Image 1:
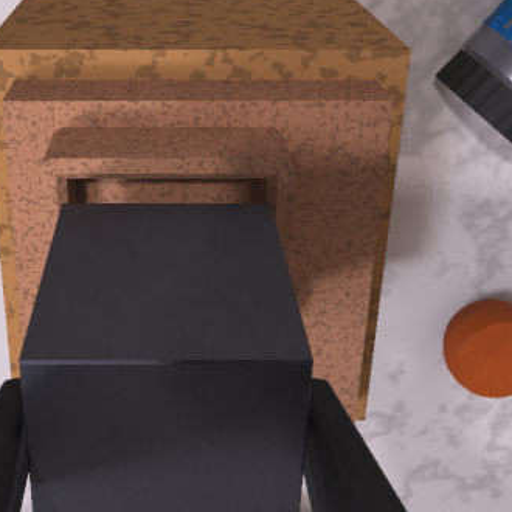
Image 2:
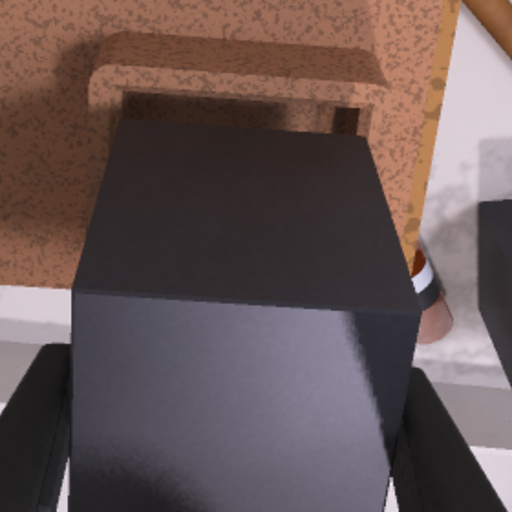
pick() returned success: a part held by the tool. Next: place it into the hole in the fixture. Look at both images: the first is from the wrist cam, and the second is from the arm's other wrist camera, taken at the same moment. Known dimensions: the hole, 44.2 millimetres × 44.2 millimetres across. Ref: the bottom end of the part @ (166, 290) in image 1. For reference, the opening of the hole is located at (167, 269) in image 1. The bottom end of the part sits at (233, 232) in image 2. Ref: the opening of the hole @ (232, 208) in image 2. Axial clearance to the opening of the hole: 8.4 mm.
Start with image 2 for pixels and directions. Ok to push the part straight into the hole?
Yes. It's lined up and straight, so slide it straight in.
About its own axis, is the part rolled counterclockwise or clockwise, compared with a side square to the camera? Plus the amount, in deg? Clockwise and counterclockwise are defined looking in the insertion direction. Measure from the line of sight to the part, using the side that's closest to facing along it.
Clockwise, 5°
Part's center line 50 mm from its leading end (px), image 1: (166, 471)
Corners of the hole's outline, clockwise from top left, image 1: (65, 182), (268, 182), (259, 349), (74, 349)
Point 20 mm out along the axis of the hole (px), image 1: (167, 322)
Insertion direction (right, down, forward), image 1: [0.00, -0.37, 0.93]
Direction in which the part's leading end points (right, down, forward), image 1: [0.00, -0.38, 0.93]
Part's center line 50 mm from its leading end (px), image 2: (233, 436)
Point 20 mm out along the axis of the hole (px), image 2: (232, 268)
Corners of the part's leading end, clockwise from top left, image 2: (122, 119), (362, 137), (333, 334), (114, 319)
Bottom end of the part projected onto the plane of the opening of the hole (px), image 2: (233, 208)
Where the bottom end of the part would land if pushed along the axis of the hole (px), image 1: (166, 269)
